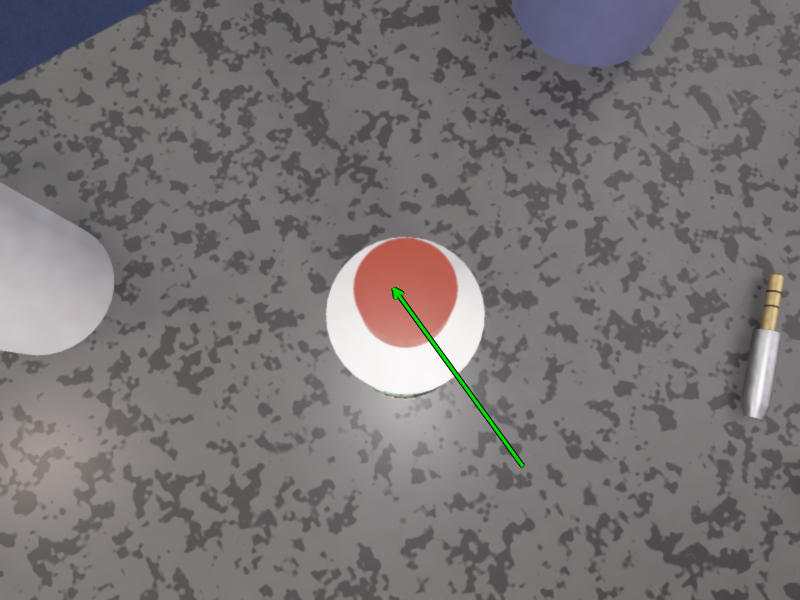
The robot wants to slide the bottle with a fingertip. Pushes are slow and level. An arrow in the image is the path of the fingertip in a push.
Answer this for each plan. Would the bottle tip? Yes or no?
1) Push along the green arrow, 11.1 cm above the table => Yes
